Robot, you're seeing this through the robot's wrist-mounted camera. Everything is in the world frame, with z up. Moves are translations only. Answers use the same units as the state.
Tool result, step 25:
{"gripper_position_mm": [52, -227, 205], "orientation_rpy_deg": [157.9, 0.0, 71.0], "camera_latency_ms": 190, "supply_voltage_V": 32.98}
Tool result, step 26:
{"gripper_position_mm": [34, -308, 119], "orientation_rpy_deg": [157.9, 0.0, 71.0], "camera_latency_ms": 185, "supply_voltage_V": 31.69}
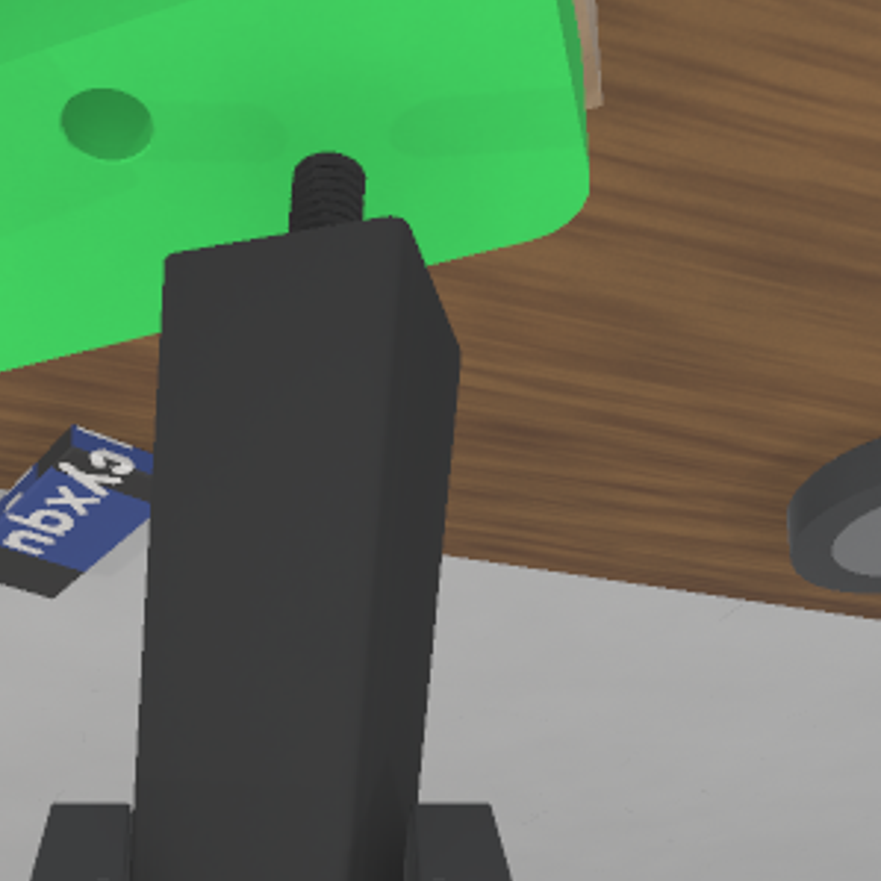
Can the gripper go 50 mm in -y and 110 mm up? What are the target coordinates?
[34, -358, 229]

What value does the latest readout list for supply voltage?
31.69 V

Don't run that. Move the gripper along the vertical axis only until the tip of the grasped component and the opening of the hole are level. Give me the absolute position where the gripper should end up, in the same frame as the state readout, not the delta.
[34, -308, 114]
